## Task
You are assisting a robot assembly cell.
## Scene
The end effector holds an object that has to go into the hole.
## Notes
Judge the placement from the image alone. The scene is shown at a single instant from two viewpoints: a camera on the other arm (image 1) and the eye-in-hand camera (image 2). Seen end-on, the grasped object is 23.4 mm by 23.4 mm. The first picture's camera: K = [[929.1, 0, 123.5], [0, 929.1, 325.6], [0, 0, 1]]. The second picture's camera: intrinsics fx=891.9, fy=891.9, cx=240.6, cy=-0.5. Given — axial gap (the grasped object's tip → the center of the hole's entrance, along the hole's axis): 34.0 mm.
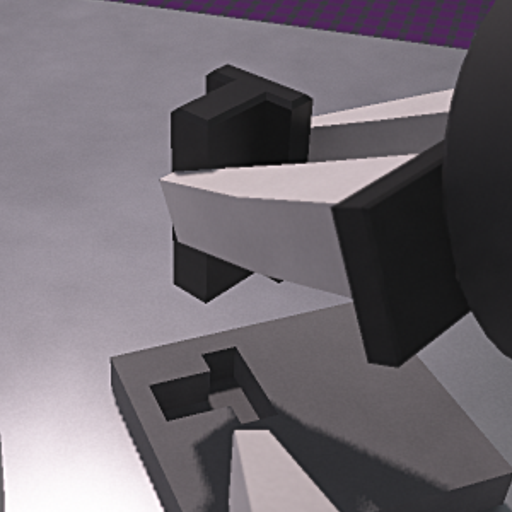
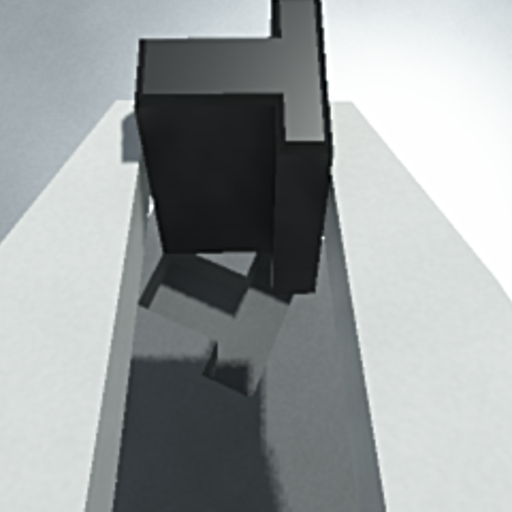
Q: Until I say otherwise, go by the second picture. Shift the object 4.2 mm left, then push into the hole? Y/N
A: No. Twist the object 24 degrees clockwise, as seen from its back end. Then make that move, and slide it straight in.
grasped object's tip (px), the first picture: (225, 275)
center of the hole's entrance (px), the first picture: (207, 390)
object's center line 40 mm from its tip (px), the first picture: (229, 117)
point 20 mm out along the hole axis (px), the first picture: (211, 330)
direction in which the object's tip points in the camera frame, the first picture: [0.05, 0.77, 0.64]
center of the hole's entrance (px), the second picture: (215, 300)
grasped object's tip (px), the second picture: (237, 225)
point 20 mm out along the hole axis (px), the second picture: (213, 260)
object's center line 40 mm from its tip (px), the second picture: (232, 87)
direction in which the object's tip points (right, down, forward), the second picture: [0.01, 0.63, 0.78]
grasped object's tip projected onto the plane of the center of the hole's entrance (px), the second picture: (237, 298)
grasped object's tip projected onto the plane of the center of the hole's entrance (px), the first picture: (218, 382)
